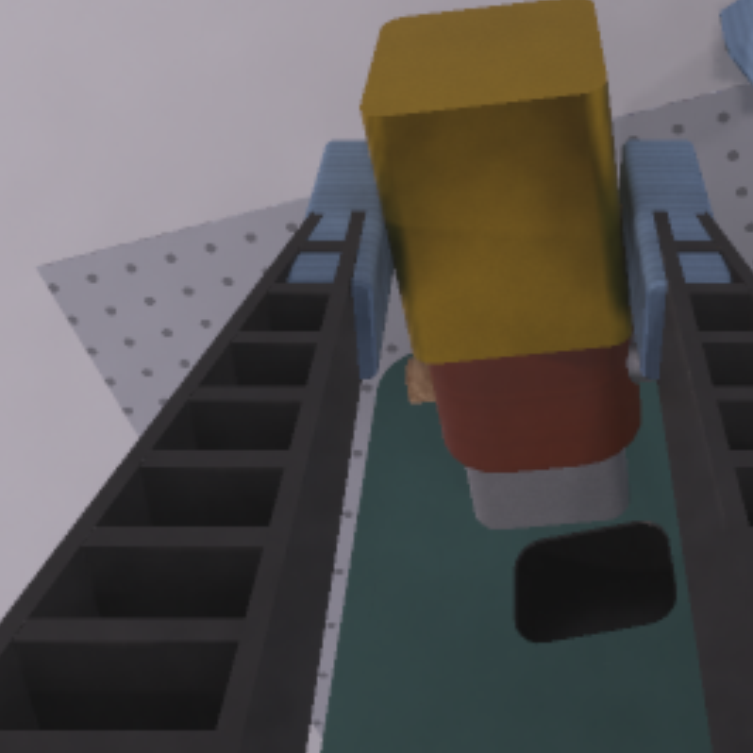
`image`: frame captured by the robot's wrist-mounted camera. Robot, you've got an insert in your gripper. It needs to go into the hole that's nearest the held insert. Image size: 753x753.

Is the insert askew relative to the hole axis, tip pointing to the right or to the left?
Left
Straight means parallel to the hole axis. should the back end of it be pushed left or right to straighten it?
left
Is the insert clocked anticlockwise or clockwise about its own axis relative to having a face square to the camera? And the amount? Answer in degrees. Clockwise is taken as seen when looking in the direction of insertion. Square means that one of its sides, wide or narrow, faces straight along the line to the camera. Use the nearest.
5° clockwise
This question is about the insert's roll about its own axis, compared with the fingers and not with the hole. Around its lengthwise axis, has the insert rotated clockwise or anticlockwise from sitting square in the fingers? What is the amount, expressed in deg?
0°
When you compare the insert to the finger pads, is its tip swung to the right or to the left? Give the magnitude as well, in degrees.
7° right
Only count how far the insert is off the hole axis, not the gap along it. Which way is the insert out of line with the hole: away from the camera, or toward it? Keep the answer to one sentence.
It is out of line toward the camera.
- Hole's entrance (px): (592, 579)
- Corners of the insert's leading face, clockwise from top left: (481, 454), (619, 441), (629, 518), (479, 531)
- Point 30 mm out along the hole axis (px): (552, 465)
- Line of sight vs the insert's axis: 43°
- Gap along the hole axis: 0.0307 m
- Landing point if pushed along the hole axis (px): (594, 602)
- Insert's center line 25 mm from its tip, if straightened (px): (513, 375)
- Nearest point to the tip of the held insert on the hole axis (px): (551, 462)
